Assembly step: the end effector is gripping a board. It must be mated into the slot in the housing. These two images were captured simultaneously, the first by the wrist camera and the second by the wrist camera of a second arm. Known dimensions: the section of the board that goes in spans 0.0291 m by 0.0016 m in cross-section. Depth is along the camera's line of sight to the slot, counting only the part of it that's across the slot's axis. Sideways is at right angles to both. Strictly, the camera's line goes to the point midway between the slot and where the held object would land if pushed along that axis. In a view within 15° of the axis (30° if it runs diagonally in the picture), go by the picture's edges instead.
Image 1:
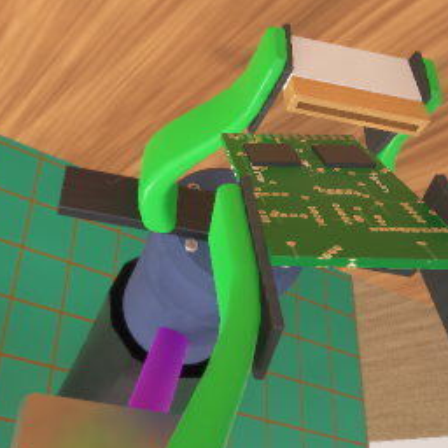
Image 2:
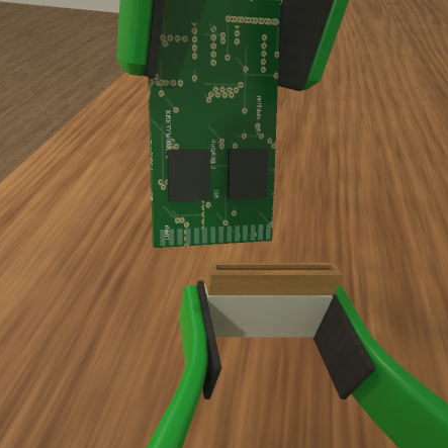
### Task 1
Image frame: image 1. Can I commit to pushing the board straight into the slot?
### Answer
Not yet. Swing the board's back end 12.0 deg left and 24.5 deg away from the camera, pivoting on its tip. Roll it 11.7 deg clockwise, as seen from its back end. Shift the board 1.60 cm right and 0.70 cm away from the camera. Then guide it straight in.
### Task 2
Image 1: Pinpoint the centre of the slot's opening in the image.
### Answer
(357, 116)
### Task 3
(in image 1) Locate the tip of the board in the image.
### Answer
(285, 137)
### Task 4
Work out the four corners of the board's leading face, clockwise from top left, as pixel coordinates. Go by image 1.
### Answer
(221, 132), (352, 134), (351, 141), (220, 139)
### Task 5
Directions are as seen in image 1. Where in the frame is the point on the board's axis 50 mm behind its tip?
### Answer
(363, 243)
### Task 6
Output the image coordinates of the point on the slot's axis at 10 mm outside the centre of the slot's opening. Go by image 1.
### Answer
(366, 147)
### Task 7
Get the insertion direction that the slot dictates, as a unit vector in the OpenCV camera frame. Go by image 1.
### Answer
[0.09, -0.75, 0.66]
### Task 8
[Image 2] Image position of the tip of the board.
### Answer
(213, 244)
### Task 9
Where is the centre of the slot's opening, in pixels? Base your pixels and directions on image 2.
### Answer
(274, 267)
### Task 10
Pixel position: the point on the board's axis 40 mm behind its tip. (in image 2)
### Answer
(214, 55)
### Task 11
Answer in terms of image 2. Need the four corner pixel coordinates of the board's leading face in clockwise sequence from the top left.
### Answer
(152, 247), (268, 240), (272, 240), (154, 248)
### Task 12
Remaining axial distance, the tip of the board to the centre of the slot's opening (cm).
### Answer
0.87 cm
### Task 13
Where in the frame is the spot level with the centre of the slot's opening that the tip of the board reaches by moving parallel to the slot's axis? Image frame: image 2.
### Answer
(208, 273)
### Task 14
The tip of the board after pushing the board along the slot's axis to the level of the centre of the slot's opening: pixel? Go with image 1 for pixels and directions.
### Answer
(282, 110)
